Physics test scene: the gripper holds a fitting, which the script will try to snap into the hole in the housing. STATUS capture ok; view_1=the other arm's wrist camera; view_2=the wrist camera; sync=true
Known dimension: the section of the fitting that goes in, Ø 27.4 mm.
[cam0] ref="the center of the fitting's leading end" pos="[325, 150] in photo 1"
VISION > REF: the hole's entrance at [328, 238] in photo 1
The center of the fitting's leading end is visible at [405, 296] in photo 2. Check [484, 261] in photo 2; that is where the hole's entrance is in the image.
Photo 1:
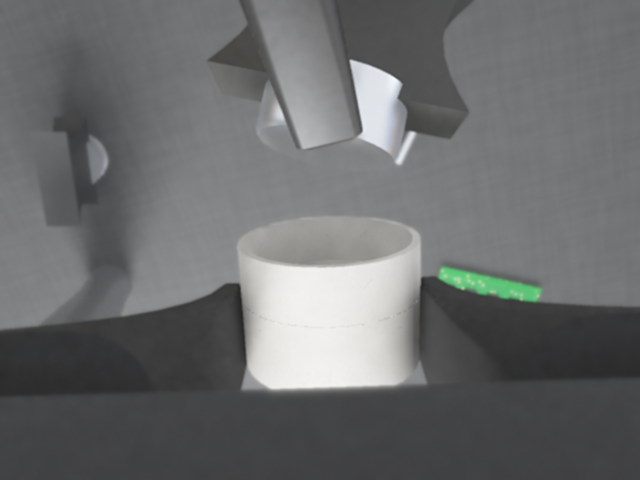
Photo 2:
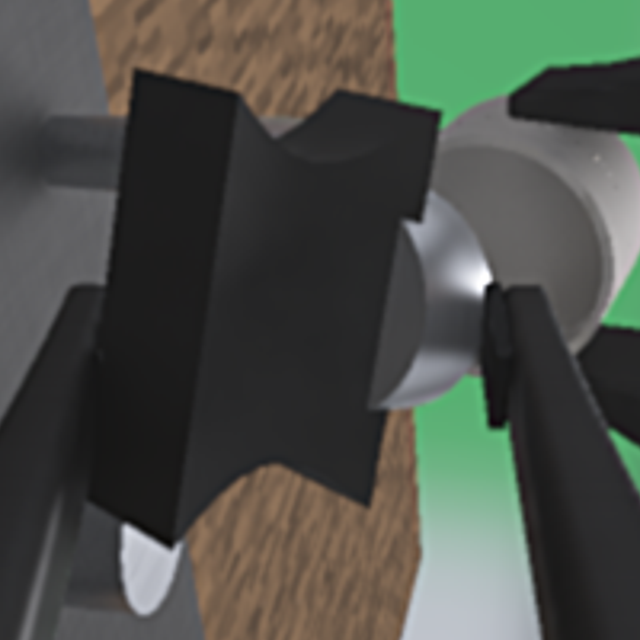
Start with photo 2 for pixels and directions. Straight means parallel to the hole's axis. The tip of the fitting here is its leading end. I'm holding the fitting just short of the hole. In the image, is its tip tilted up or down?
Down
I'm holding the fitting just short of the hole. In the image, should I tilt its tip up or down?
Up
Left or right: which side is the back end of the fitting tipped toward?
Left
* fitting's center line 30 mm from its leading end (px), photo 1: [357, 2]
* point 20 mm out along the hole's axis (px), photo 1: [324, 130]
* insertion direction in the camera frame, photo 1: [0.04, 0.96, 0.29]
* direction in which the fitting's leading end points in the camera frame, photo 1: [-0.20, 0.97, -0.11]
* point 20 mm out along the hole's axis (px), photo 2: [437, 315]
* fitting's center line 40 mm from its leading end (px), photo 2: [153, 308]
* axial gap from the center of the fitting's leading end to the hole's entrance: 15.7 mm
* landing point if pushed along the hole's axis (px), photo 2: [443, 255]
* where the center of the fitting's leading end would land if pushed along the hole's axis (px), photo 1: [328, 230]
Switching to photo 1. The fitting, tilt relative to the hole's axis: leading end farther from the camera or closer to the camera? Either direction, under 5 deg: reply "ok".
closer
